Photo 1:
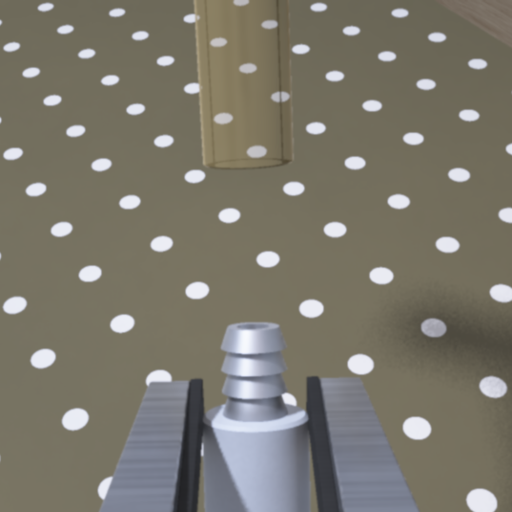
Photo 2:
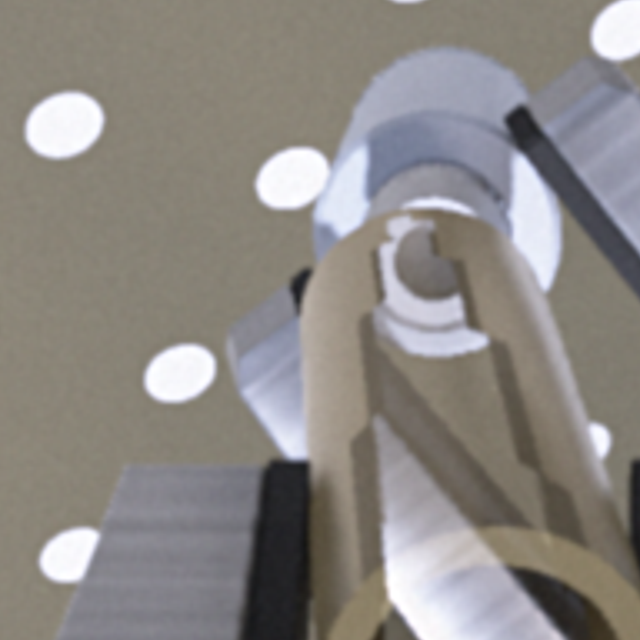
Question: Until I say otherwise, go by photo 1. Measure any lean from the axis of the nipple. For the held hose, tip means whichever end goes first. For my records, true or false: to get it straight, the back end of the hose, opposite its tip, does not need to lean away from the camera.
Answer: False
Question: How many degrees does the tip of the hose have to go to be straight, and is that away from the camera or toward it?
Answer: 8°, toward the camera
